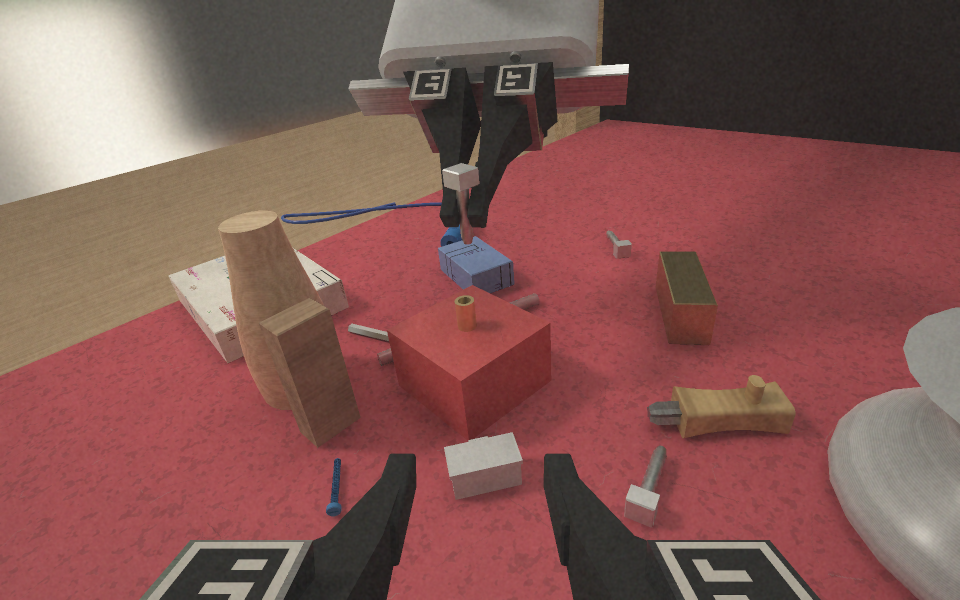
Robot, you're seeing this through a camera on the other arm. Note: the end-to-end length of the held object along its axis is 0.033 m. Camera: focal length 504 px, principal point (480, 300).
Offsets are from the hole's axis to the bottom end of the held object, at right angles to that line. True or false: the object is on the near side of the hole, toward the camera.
False
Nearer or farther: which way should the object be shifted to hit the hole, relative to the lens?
Nearer
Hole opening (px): (464, 300)
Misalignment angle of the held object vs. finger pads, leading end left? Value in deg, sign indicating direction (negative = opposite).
0
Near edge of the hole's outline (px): (464, 303)
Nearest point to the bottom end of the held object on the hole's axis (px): (458, 248)
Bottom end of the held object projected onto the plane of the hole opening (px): (473, 293)
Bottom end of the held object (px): (467, 242)
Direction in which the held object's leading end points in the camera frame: [0.08, 0.85, 0.52]
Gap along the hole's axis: 26.1 mm
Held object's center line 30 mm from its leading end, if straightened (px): (460, 175)
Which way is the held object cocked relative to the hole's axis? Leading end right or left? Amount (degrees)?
0°
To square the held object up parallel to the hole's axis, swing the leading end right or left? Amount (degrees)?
0°
